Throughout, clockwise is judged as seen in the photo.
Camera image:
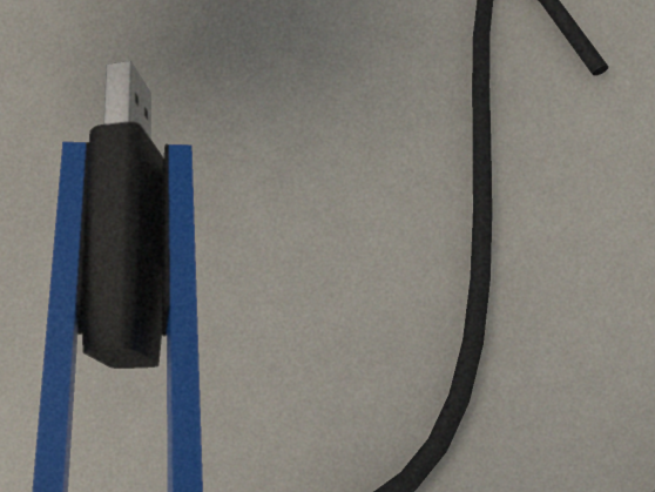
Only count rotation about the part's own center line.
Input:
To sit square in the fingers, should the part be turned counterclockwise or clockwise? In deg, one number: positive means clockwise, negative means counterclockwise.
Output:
19
